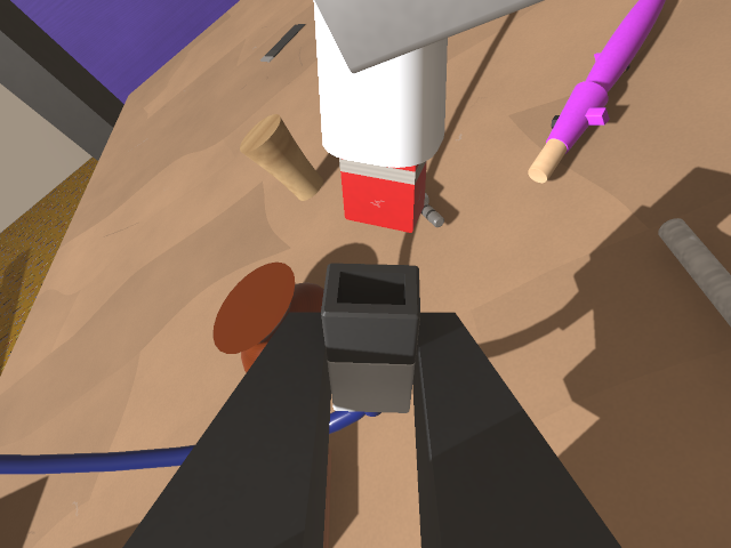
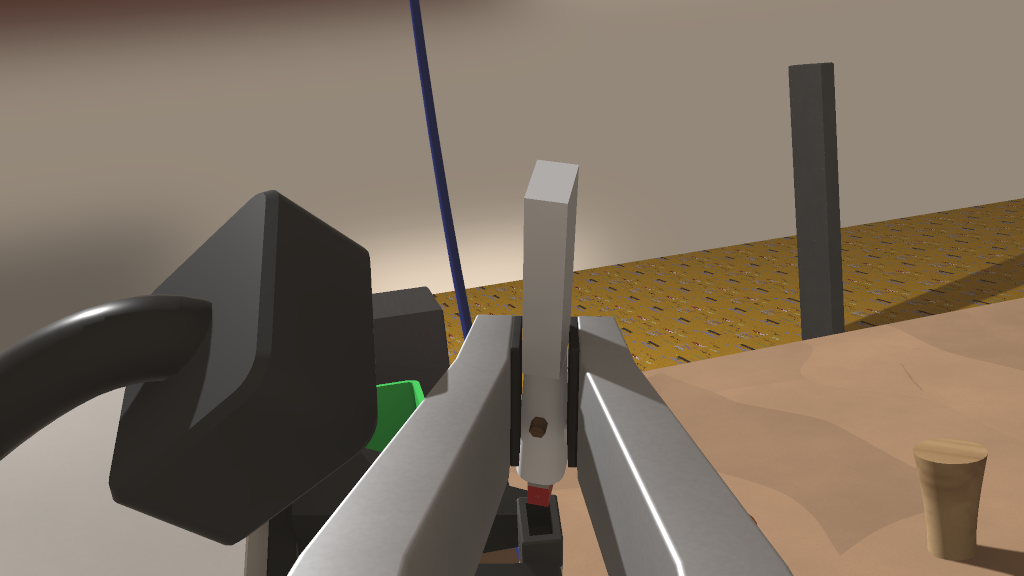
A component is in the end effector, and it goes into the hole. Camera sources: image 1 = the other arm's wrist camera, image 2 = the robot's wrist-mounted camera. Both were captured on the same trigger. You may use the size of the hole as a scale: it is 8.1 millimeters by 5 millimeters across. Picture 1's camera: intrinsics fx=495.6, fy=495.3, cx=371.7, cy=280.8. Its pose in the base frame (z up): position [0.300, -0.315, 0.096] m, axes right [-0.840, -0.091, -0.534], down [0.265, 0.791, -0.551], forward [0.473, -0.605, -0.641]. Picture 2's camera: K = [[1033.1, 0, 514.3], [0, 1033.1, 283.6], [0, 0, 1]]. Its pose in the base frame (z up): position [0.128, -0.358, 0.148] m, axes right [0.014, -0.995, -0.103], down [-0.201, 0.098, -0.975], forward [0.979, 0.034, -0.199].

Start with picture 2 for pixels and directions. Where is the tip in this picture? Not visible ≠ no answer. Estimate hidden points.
(541, 491)

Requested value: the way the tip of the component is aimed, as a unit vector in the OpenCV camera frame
[0.00, 0.75, 0.66]

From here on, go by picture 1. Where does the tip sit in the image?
(384, 214)

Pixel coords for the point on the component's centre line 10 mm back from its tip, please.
(383, 126)

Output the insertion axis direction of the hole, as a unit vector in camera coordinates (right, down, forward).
[0.00, 0.66, 0.75]

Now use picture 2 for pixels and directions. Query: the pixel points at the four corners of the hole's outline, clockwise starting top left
(525, 503), (549, 500), (554, 533), (529, 536)

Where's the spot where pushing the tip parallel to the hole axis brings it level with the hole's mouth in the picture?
(541, 523)

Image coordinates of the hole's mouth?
(539, 518)

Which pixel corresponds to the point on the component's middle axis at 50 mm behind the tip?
(547, 307)

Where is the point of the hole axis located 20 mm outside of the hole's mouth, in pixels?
(538, 459)

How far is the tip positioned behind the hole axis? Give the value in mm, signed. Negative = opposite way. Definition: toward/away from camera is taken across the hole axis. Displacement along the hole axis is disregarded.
-1.3

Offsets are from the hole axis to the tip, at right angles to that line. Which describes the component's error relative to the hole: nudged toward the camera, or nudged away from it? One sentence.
It's nudged toward the camera.

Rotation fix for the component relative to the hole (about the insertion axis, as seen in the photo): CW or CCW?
CCW

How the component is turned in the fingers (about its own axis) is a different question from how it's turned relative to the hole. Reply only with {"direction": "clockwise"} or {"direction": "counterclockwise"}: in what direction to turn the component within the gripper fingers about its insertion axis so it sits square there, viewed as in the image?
{"direction": "counterclockwise"}

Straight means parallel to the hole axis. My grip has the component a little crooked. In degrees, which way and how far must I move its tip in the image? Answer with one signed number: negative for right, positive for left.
-1.6°

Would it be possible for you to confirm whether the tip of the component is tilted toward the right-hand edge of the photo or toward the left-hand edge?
It is tilted toward the left-hand edge.

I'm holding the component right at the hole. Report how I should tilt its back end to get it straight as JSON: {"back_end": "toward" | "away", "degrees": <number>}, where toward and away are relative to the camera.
{"back_end": "toward", "degrees": 1.8}

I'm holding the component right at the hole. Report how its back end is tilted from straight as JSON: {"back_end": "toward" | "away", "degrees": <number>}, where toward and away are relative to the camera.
{"back_end": "away", "degrees": 1.8}

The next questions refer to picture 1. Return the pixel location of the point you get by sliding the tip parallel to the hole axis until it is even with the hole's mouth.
(383, 286)

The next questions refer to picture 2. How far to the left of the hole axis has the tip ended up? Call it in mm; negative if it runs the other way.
-0.4

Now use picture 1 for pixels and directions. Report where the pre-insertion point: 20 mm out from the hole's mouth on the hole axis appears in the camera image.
(371, 143)

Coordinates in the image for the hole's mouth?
(371, 287)
